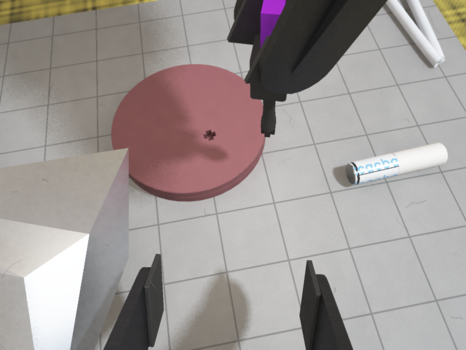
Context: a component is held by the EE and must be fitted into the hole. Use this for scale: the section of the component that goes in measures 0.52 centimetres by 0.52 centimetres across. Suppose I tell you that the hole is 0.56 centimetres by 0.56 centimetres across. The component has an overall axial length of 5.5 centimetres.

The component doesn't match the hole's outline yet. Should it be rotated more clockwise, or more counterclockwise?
It should be rotated more counterclockwise.

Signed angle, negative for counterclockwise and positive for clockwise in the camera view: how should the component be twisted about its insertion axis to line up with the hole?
-27°

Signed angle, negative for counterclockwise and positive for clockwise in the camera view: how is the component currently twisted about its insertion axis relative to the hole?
27°

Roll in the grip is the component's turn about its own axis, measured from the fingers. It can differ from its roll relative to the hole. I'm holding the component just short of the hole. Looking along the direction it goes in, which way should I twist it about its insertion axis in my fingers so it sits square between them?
Counterclockwise

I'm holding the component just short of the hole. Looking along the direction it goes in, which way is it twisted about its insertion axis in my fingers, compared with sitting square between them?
Clockwise

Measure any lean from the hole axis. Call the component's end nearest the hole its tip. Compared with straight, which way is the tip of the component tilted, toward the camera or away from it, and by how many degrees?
Toward the camera, 3°

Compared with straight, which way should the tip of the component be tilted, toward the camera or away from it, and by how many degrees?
Away from the camera, 3°

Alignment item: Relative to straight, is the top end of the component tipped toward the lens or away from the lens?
The top end is tipped 3° away from the lens.

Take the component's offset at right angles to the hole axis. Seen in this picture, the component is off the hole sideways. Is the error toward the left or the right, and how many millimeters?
Toward the right, 25 mm

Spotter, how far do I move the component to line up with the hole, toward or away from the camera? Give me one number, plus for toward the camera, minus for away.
-19 mm

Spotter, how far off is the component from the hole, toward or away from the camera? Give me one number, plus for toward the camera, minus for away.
+19 mm
